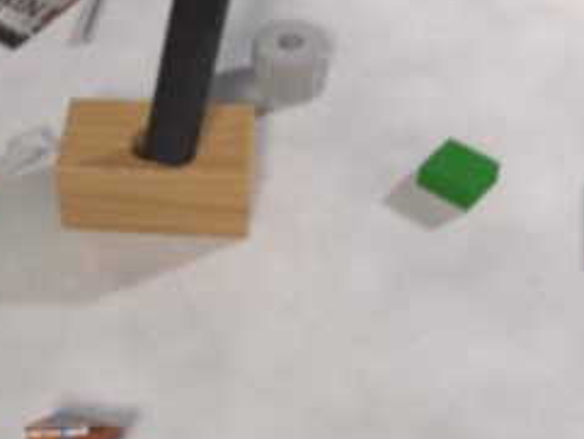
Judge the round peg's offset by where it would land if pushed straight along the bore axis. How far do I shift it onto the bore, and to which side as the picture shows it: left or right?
5.2 mm to the left

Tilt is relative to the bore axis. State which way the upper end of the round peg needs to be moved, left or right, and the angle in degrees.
Left, 12 degrees

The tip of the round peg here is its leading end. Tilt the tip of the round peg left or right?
Right

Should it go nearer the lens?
No

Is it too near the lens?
Yes

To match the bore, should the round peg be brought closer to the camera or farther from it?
Farther

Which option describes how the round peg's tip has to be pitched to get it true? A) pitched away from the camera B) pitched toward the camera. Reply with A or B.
A

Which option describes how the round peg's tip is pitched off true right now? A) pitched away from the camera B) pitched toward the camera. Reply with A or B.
B
